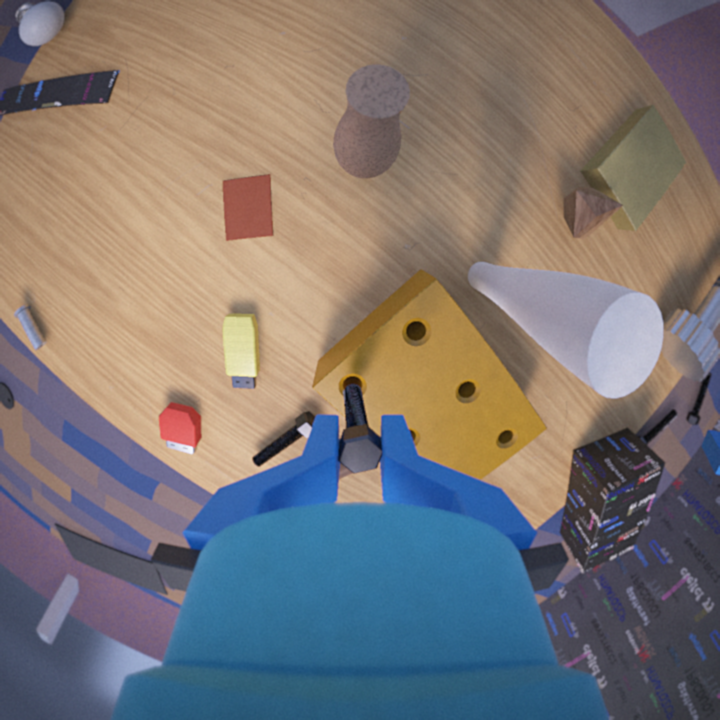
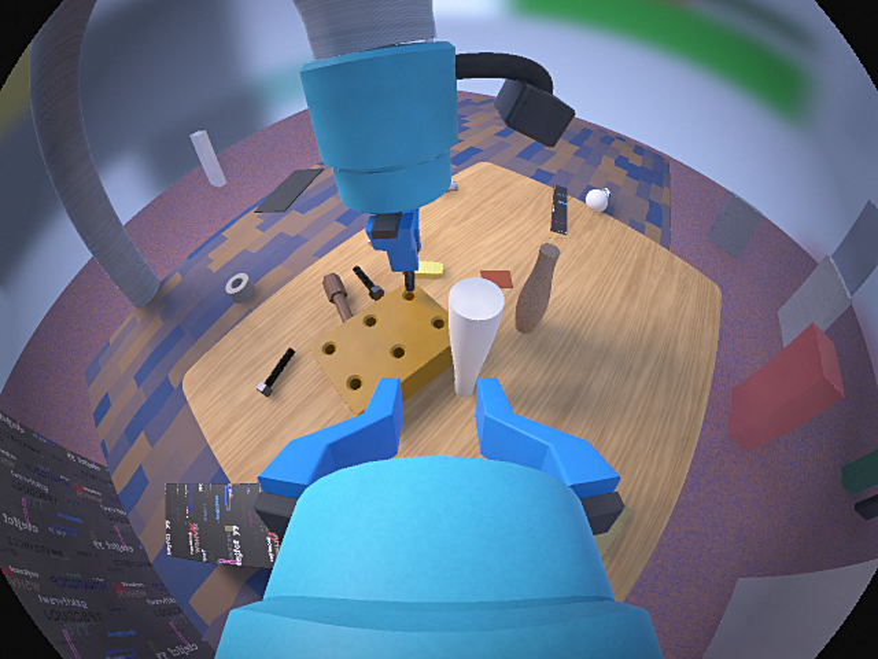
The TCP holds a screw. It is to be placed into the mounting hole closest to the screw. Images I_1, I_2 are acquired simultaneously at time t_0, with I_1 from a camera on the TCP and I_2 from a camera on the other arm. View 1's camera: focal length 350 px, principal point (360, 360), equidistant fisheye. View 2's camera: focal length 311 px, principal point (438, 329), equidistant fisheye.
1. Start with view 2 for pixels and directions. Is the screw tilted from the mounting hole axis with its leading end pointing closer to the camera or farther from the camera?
farther
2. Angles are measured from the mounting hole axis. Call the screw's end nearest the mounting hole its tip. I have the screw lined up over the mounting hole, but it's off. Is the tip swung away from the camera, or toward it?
Away from the camera.
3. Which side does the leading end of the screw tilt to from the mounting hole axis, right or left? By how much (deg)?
3° left
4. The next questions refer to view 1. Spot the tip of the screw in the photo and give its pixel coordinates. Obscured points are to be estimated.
(352, 392)
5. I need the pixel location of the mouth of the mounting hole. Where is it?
(352, 386)
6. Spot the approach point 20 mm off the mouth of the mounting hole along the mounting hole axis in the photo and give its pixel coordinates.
(353, 409)
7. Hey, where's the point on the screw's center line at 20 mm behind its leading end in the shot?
(355, 414)
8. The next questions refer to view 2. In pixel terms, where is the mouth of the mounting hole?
(409, 295)
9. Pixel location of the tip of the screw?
(410, 288)
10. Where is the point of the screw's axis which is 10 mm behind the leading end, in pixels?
(409, 280)
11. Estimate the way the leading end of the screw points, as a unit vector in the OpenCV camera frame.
[-0.05, 0.53, 0.85]
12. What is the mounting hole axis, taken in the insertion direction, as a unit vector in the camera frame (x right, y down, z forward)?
[0.01, 0.56, 0.83]
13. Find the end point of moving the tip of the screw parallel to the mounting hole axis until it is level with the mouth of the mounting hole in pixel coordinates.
(410, 295)
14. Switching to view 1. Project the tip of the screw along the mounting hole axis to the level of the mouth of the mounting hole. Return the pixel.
(352, 384)
